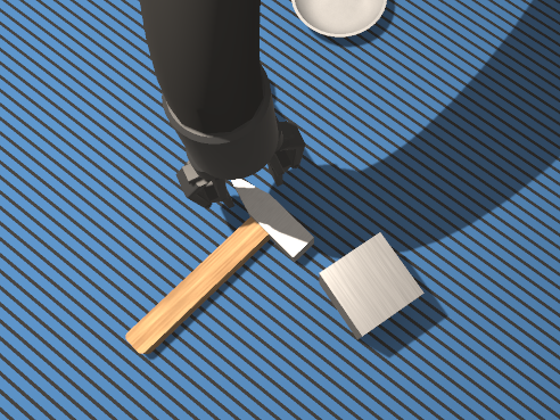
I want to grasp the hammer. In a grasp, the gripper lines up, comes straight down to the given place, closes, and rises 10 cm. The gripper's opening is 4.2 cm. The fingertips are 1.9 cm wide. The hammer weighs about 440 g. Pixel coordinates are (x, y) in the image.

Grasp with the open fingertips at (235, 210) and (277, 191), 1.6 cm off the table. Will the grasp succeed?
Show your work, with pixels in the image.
Way in: clear.
The fingers overlap it by 1.0 cm from their tips.
Width at the pads: 2.6 cm
Once gripped, the pads press on it about 10° from head-on.
Weight: about 440 g
Center of mass: (266, 225), 2.4 cm horizontally from the middle of where it's gripped
The pads can hold that.
Answer: Yes.
